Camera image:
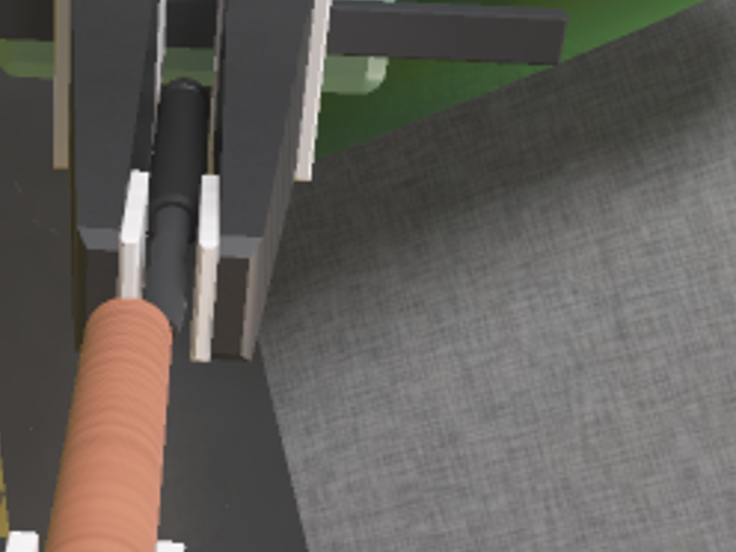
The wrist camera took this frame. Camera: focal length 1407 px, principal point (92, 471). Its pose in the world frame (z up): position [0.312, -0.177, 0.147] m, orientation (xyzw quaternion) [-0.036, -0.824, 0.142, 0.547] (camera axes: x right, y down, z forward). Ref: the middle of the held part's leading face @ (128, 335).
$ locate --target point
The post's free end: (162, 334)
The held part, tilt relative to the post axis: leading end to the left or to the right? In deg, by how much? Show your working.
Leading end at (128, 335)
30 mm back along its center line: (104, 519)
If it were straight, that would be at (104, 507)
The difference has a component of 1.6 px to the right
At about 12.88 px/mm, that's 1.6 / 12.88 = 0.1 mm
Its back end leans asin(0.1 / 30) = 0° that way
=> 0°

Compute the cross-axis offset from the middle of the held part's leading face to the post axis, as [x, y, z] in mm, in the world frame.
[-1.0, 0.8, 2.9]

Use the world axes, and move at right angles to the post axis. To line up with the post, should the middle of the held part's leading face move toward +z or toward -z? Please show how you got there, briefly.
Move to the right ≈ 3.2 mm, along [-0.38, 0.33, 0.86]
Move away from the viewer ≈ -0.4 mm, along [-0.53, 0.68, -0.50]
z: 3.2 × 0.86 + -0.4 × -0.5 = 3.0 mm
=> +z

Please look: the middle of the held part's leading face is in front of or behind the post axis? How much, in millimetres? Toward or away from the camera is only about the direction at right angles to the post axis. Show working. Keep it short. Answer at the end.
Leading end at (128, 335), post at (162, 334)
Gap along the axis ≈ 0.3 mm
Pushed straight on, it lands at (128, 333)
Its miss has a component of 3.4 px away from the viewer
Scale that way ≈ 9.42 px/mm
Offset = 3.4 / 9.42 = 0.4 mm
=> 0.4 mm behind

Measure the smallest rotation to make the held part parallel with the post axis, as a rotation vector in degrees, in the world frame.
[1, -1, -2]

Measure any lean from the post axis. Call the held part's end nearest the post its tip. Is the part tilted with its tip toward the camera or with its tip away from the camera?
It's tilted 2° with its tip toward the camera.

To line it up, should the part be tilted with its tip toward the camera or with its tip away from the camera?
Tilt it 2° with its tip away from the camera.

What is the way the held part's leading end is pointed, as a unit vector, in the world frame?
[-0.73, -0.68, -0.07]

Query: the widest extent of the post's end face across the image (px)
35

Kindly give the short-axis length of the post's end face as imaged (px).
31

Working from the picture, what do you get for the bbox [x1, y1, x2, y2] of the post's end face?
[144, 318, 179, 349]

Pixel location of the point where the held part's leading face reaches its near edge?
(132, 296)

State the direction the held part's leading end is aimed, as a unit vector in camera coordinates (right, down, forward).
[0.08, -0.56, 0.83]

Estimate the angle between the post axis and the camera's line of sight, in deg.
26

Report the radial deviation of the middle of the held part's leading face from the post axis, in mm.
3.2
